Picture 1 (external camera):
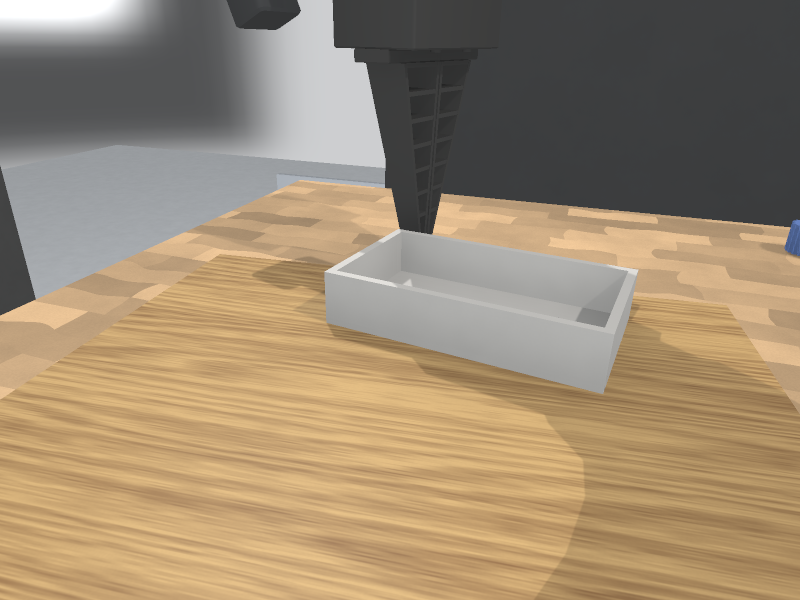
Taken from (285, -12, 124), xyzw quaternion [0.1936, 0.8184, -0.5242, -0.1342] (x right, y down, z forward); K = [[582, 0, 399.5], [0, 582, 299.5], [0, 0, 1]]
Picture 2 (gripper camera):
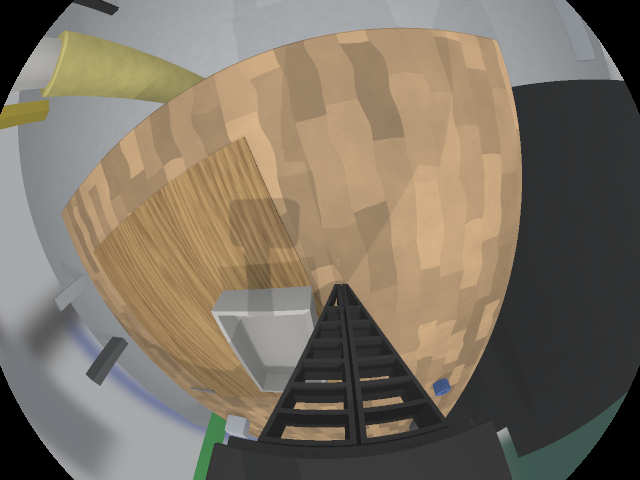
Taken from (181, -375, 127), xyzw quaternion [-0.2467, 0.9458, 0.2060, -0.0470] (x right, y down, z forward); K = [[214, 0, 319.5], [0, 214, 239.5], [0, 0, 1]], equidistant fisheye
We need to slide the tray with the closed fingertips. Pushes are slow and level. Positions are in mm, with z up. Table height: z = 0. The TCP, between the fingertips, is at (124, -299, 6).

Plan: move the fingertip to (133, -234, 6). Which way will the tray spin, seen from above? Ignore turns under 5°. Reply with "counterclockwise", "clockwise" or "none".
counterclockwise

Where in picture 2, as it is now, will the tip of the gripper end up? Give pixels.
(291, 336)

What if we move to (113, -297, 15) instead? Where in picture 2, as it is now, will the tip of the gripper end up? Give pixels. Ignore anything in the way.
(352, 305)

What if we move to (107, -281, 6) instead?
(346, 313)

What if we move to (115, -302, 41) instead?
(360, 327)
